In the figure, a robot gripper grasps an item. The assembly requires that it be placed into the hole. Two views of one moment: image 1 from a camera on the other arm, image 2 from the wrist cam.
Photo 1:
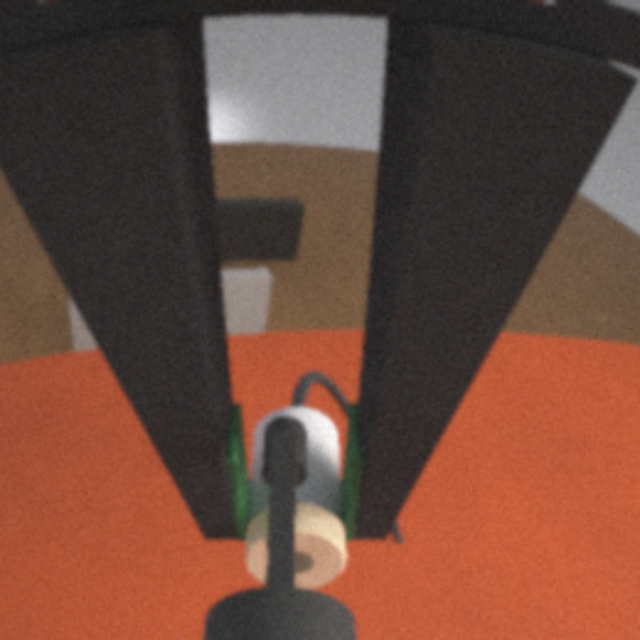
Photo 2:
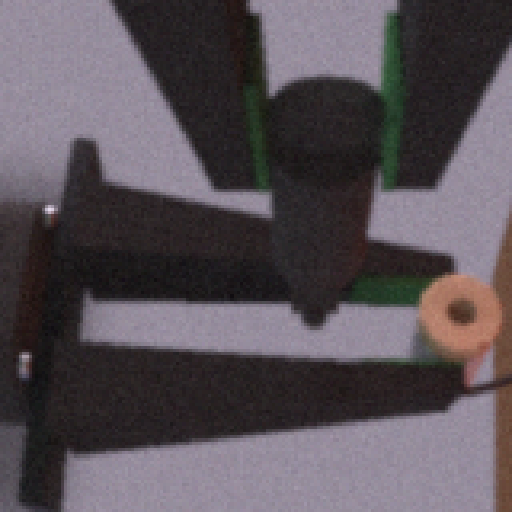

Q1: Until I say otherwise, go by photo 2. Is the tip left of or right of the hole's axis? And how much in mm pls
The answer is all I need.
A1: 31 mm left
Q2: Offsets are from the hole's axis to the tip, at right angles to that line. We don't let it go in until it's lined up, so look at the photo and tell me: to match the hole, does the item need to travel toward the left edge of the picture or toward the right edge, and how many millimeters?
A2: Toward the right edge, 31 mm
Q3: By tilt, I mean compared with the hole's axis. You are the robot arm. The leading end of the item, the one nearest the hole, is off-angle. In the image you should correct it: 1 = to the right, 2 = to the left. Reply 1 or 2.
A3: 1
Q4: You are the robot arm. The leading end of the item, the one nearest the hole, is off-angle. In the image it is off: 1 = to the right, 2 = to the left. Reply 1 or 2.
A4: 2
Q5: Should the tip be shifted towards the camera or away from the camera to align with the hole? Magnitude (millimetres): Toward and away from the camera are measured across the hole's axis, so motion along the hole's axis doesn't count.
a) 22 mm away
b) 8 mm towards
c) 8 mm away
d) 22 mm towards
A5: c
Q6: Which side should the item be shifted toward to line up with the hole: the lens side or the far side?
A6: the far side
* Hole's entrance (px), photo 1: (295, 562)
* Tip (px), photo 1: (285, 431)
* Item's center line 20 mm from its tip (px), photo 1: (282, 549)
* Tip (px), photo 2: (314, 317)
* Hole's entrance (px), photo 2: (462, 311)
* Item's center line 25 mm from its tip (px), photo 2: (317, 263)
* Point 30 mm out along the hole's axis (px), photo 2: (487, 244)
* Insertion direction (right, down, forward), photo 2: [0.01, 0.47, 0.88]
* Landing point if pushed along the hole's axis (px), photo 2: (314, 319)
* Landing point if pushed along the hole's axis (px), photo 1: (285, 425)
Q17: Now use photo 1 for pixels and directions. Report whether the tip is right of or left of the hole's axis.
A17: Left
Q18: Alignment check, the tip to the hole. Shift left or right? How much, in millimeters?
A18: 2 mm right
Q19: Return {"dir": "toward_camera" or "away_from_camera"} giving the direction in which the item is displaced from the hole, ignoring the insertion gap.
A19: {"dir": "toward_camera"}
